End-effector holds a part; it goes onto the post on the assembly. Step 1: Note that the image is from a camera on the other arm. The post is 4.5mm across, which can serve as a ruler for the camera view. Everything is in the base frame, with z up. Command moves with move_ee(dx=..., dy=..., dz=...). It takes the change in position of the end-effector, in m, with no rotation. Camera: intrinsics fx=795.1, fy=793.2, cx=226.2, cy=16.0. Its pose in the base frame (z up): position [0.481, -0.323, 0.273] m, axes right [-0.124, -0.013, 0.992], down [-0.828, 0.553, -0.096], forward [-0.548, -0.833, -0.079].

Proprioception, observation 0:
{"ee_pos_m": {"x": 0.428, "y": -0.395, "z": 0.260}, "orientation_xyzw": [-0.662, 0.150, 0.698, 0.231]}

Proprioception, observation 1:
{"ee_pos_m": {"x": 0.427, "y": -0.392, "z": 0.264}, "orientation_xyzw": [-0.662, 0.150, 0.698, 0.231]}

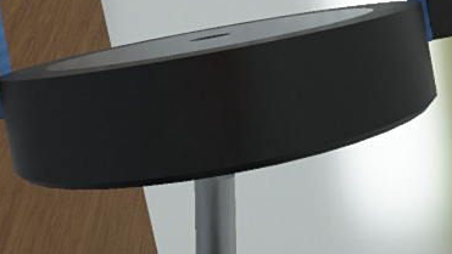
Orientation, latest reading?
[-0.662, 0.150, 0.698, 0.231]
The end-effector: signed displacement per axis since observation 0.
{"x": -0.001, "y": 0.003, "z": 0.004}
